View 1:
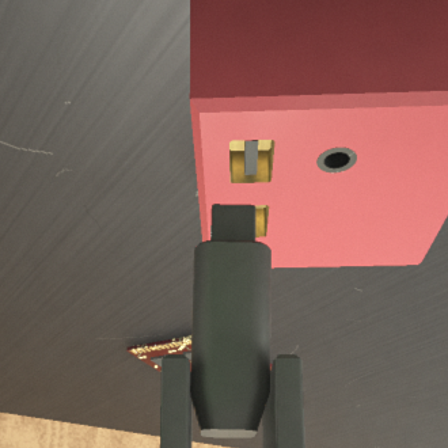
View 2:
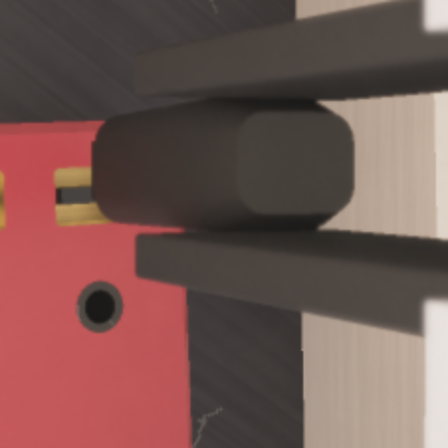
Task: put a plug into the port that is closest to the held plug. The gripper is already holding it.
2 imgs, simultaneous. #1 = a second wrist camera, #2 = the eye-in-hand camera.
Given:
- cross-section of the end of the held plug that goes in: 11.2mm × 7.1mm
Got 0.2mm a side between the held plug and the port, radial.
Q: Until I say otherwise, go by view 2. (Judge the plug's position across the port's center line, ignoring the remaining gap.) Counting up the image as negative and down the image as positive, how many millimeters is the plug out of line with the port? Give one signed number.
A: -3.3 mm
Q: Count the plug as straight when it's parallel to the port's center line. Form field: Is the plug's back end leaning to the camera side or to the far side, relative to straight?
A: The back end leans 7° to the camera side.
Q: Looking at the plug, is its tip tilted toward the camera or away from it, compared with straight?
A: away
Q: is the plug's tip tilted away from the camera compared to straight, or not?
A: yes
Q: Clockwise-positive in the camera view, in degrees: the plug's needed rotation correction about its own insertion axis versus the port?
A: -2°
